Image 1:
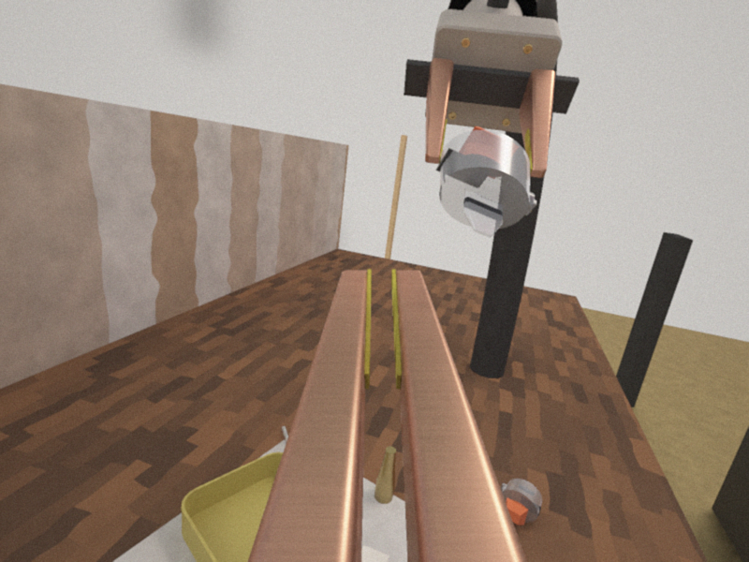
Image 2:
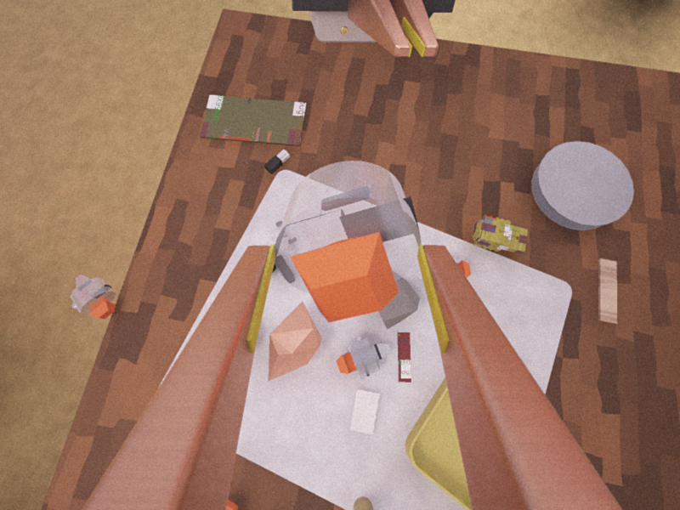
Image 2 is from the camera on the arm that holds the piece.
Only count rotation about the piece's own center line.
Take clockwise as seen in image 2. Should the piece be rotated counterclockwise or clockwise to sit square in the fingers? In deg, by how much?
Clockwise, 19°

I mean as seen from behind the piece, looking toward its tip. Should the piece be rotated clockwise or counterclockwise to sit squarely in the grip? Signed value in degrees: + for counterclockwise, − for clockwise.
-19

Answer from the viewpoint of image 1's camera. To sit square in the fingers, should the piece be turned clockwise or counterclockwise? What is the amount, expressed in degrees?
Counterclockwise, 19°

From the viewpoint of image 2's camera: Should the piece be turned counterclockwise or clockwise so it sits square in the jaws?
Clockwise
